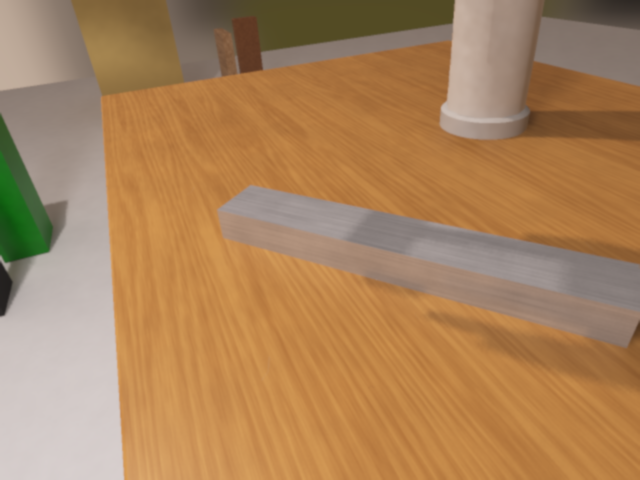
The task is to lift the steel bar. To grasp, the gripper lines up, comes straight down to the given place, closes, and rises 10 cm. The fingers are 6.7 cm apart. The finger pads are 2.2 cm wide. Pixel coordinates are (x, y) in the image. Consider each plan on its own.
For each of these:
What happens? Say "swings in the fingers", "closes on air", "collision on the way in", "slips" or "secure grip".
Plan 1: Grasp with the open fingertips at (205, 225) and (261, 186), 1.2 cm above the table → swings in the fingers
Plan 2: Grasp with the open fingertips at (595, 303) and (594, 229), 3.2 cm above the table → closes on air
